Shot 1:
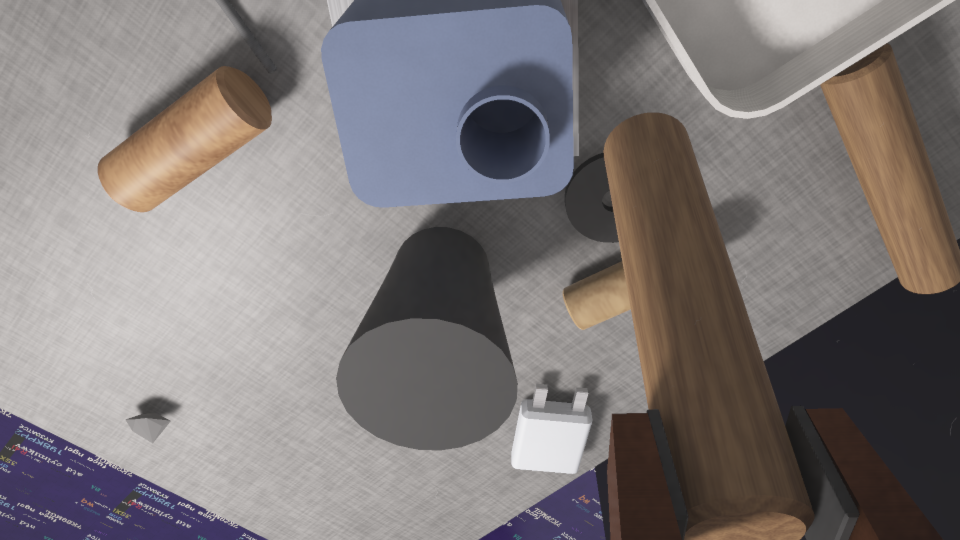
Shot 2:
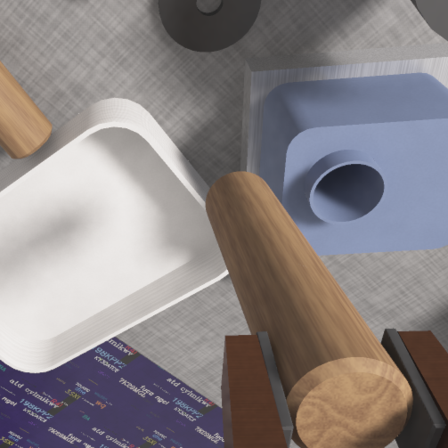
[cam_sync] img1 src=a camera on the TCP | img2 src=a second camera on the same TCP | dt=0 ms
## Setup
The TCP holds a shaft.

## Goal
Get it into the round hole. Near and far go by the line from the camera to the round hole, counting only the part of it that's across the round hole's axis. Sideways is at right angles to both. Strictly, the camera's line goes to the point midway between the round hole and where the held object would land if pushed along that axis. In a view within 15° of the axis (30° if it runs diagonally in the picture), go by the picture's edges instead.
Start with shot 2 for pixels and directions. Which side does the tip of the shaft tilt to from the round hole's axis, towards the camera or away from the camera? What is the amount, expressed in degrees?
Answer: Away, 11°

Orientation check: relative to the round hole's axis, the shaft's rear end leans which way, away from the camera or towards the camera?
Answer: Towards

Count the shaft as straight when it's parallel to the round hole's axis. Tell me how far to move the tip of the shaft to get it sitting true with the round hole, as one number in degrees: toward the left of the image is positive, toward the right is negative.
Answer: -6°

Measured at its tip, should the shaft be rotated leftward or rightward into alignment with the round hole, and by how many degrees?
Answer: Rightward, 6°

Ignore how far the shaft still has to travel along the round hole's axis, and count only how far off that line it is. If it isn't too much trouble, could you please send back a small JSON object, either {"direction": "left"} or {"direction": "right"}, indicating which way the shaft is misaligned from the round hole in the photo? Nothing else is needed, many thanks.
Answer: {"direction": "left"}
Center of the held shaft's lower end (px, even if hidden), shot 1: (644, 144)
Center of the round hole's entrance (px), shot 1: (502, 141)
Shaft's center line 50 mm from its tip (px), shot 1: (674, 260)
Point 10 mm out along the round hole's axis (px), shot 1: (502, 154)
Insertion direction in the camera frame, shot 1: [0.02, -0.56, 0.83]
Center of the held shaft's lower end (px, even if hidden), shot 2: (237, 201)
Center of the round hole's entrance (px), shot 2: (348, 193)
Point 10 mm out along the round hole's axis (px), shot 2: (356, 208)
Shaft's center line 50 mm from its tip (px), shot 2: (267, 258)
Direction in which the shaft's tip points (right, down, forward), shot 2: [0.02, -0.37, 0.93]
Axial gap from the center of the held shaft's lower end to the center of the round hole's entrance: 4.4 mm
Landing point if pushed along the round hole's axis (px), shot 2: (235, 194)
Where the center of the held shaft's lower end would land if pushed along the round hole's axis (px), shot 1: (642, 138)
